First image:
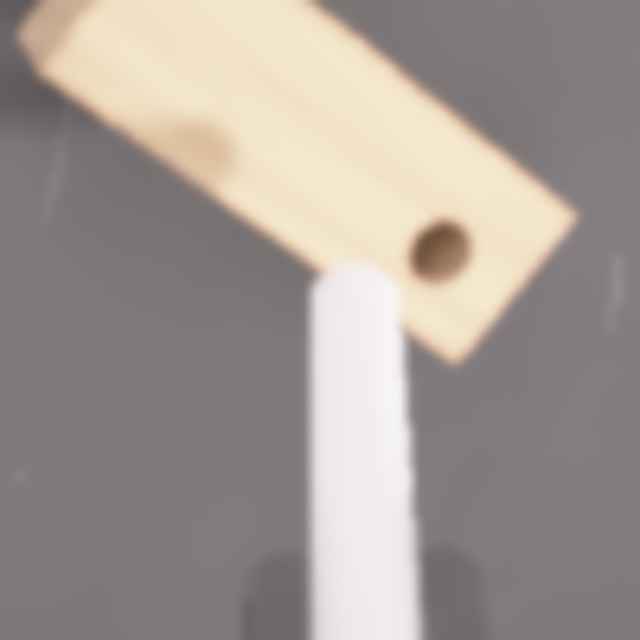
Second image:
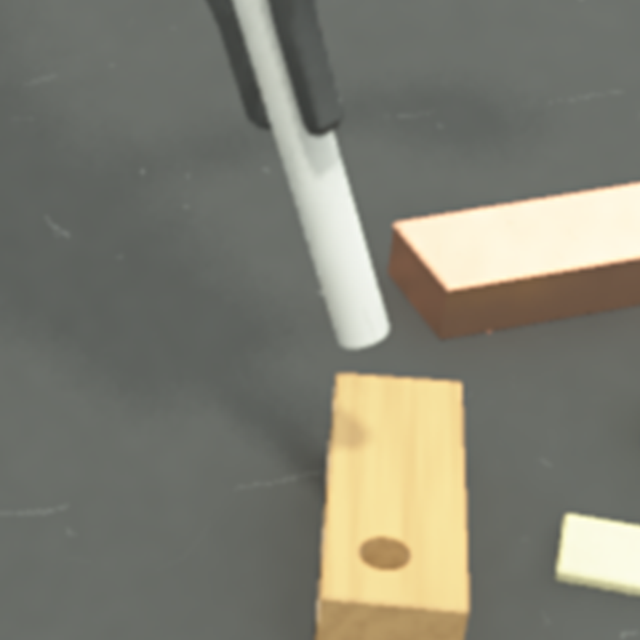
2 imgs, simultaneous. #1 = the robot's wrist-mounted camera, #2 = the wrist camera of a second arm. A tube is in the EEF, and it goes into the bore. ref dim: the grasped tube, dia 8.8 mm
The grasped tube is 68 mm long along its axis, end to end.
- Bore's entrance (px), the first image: (440, 253)
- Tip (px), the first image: (354, 300)
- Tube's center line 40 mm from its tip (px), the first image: (363, 565)
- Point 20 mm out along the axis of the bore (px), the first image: (500, 312)
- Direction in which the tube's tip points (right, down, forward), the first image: [-0.03, -0.62, 0.79]
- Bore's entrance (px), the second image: (384, 553)
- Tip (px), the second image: (363, 334)
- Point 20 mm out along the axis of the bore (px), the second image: (397, 464)
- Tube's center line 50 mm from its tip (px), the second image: (282, 63)
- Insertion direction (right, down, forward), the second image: [0.02, 0.75, 0.66]
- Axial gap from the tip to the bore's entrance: 30.9 mm
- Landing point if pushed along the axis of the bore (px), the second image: (347, 472)
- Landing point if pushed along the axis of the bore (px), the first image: (277, 205)
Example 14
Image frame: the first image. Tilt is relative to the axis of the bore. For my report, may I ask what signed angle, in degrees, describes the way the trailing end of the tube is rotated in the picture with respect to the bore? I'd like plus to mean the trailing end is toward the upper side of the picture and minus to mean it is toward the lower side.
-12°
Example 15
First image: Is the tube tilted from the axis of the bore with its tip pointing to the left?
No
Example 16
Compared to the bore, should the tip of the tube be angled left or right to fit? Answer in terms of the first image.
Left.
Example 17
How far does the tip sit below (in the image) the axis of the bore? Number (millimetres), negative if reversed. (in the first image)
-8.9
